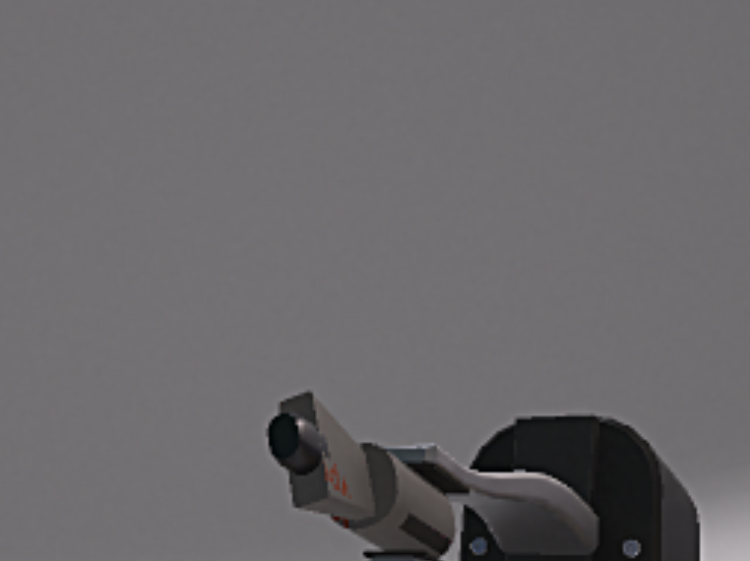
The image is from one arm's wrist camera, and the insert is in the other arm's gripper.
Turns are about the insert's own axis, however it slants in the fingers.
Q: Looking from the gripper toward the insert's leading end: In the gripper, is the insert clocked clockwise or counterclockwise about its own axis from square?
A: clockwise

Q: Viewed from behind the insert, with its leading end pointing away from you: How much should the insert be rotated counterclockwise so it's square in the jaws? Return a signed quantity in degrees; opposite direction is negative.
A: 17
